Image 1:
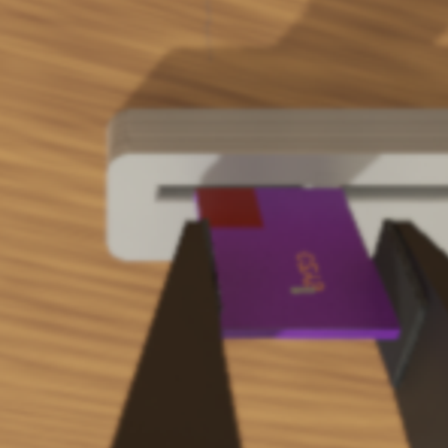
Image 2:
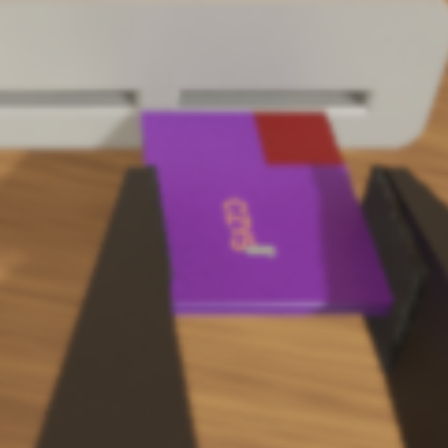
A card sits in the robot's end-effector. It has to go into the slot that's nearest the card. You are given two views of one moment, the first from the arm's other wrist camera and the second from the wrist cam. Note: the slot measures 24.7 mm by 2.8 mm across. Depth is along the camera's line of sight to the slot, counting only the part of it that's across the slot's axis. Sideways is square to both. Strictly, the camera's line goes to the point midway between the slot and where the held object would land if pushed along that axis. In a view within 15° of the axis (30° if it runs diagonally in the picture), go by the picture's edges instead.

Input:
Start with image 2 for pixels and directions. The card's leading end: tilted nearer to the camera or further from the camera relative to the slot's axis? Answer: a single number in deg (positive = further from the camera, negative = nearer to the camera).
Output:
-2
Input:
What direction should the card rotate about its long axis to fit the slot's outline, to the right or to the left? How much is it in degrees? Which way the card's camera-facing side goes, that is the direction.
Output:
0°
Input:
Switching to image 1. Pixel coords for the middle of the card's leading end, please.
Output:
(267, 192)
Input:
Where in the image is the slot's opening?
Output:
(233, 193)
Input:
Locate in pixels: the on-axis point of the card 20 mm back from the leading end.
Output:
(290, 273)
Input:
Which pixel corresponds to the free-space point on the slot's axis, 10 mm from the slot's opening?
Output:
(241, 232)
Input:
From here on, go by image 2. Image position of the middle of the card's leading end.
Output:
(232, 114)
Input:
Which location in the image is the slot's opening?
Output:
(273, 102)
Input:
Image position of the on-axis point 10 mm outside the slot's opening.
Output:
(288, 151)
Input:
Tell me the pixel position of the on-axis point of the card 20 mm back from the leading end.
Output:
(258, 226)
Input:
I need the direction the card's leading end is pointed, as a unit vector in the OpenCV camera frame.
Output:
[0.00, -0.67, 0.74]
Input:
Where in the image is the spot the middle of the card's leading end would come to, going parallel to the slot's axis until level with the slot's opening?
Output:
(230, 108)
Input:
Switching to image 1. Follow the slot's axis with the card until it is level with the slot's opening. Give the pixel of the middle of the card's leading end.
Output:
(266, 188)
